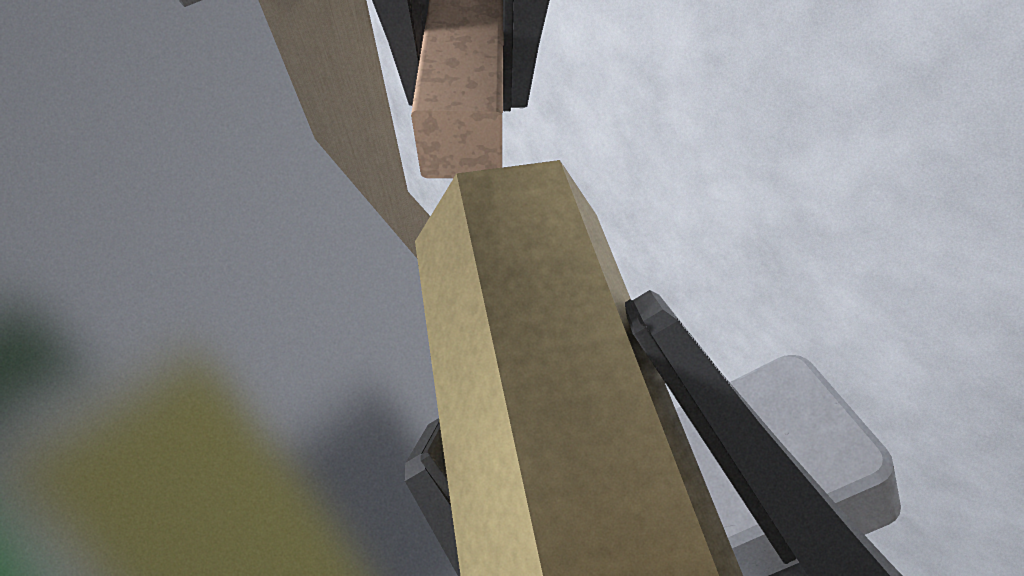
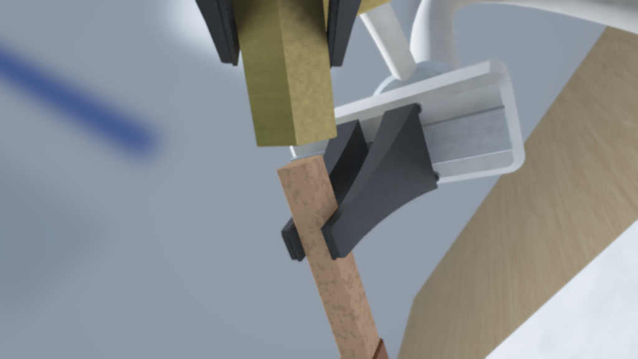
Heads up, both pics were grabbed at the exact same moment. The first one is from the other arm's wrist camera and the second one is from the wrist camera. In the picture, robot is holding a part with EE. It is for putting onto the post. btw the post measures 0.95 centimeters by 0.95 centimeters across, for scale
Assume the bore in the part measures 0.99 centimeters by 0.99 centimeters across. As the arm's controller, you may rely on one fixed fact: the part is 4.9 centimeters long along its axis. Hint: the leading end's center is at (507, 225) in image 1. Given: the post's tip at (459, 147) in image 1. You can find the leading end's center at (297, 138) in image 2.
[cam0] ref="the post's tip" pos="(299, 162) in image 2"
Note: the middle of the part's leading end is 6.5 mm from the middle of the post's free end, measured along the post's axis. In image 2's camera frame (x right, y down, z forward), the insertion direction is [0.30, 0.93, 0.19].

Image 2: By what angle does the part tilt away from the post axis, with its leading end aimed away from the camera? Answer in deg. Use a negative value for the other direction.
6

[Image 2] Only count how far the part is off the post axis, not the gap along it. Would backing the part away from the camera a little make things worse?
No

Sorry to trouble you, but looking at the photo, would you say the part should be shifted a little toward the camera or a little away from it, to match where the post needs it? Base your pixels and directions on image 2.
away
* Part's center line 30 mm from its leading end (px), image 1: (581, 498)
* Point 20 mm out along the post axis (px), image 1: (447, 298)
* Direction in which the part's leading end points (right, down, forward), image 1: [-0.20, -0.80, 0.56]
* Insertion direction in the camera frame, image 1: [0.00, -0.83, 0.56]
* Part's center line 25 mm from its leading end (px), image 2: (281, 24)
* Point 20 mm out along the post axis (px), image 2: (274, 87)
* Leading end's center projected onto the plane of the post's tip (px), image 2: (305, 164)
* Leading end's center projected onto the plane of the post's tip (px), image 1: (507, 184)

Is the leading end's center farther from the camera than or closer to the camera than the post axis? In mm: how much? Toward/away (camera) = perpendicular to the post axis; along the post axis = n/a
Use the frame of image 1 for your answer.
Farther, 5.3 mm

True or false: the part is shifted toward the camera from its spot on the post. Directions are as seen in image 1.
False
